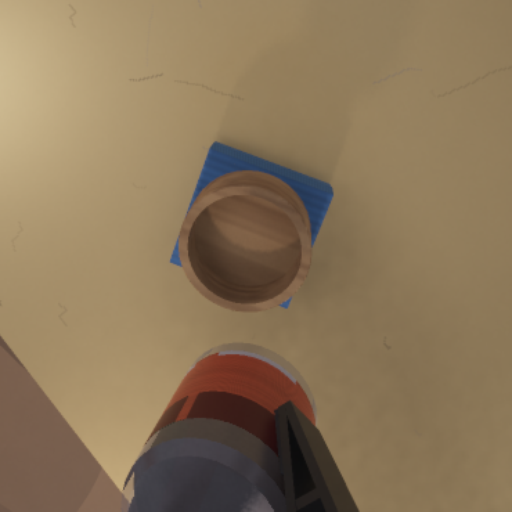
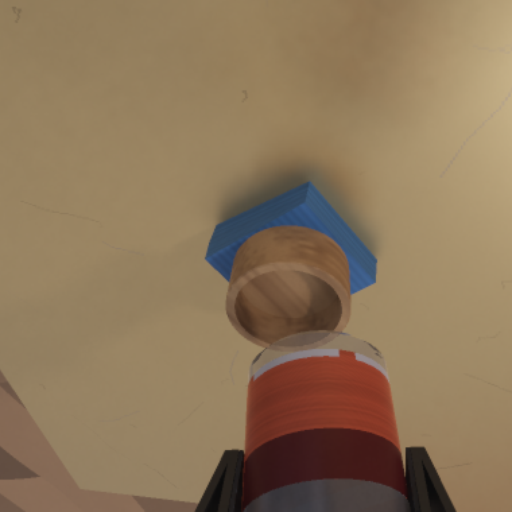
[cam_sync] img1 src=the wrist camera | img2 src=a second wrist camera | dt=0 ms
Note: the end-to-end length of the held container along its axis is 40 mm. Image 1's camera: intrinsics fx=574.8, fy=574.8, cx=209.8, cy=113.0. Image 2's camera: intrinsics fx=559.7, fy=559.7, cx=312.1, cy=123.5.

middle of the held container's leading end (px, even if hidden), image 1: (248, 404)
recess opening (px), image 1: (243, 250)
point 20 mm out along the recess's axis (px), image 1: (236, 279)
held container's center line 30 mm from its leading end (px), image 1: (217, 494)
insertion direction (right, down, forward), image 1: [0.15, -0.16, 0.98]
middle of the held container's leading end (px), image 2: (317, 366)
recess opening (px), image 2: (288, 310)
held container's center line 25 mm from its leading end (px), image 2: (324, 478)
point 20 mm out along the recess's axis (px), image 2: (284, 363)
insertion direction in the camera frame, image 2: [0.02, -0.48, 0.88]
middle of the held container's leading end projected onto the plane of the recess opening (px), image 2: (318, 258)
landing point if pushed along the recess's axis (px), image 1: (259, 324)

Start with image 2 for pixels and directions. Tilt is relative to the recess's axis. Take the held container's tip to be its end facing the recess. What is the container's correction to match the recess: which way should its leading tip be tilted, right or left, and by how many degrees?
Right, 4 degrees

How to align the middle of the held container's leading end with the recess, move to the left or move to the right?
left

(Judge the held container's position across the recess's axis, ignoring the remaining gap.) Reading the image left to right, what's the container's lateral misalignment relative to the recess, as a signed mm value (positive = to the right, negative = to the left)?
+9 mm

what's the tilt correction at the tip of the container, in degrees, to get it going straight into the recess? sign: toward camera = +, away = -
-7°

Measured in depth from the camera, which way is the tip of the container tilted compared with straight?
Toward the camera

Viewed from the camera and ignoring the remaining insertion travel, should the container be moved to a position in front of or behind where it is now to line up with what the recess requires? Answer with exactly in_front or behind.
behind

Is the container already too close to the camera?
Yes
